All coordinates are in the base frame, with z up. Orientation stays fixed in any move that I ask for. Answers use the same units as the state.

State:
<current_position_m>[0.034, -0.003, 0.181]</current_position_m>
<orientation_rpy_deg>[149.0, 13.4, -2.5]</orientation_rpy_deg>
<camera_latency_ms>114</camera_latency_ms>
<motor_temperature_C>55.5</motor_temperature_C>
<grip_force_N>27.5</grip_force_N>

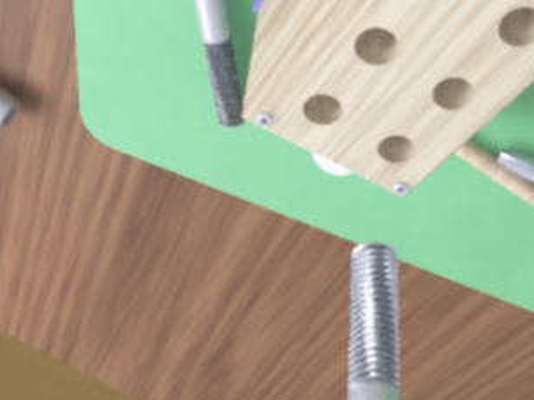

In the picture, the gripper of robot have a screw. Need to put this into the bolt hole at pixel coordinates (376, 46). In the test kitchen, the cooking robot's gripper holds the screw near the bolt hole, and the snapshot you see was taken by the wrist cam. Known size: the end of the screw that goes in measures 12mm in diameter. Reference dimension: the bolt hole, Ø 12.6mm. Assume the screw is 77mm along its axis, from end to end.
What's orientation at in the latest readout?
[149.0, 13.4, -2.5]
